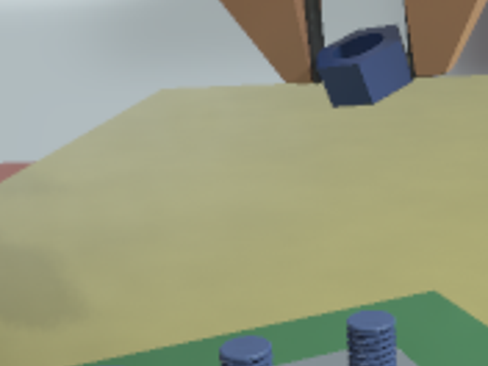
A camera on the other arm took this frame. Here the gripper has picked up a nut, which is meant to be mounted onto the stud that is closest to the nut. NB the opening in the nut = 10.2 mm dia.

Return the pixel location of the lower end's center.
(372, 85)
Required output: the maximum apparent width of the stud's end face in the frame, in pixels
48 px
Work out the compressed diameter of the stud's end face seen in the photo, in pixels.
20 px
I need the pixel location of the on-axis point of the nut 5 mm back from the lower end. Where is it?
(363, 62)
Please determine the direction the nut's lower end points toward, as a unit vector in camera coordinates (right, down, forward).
[0.33, 0.82, 0.48]
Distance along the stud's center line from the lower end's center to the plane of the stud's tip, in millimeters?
45.1 mm
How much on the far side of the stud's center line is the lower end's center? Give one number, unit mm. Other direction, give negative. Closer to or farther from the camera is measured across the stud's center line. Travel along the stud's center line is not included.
6.7
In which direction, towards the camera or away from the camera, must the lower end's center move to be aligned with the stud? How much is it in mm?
Towards, 6.7 mm
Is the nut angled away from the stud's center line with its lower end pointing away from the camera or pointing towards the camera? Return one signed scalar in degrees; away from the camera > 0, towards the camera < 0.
15
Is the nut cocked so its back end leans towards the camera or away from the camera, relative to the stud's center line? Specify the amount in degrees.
Towards, 15°
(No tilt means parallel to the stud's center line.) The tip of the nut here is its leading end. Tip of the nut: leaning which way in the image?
Right
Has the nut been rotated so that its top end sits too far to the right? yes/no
no
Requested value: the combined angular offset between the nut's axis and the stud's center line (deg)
23°
